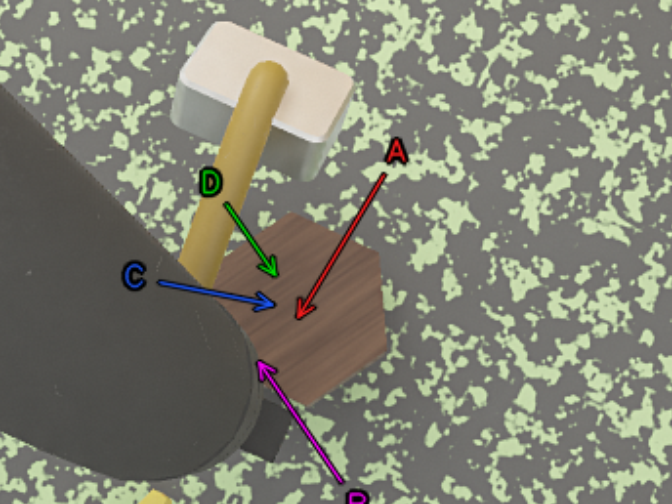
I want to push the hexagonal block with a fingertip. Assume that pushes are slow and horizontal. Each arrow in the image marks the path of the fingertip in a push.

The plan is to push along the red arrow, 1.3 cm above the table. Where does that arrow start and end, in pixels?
From [384, 174] to [298, 316]

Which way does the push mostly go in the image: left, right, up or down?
down

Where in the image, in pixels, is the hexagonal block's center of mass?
[300, 312]

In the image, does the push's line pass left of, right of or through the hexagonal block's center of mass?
Through it

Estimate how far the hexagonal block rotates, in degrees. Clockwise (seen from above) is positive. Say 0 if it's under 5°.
0
